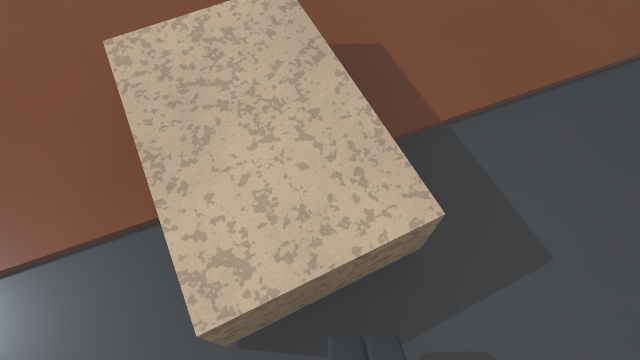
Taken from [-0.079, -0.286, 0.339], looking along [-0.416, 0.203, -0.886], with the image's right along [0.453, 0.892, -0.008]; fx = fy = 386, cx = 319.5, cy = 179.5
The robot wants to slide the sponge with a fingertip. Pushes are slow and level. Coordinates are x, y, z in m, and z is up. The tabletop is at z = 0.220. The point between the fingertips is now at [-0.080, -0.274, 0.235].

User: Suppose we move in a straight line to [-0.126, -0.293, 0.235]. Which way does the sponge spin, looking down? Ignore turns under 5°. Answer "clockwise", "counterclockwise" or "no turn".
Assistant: clockwise
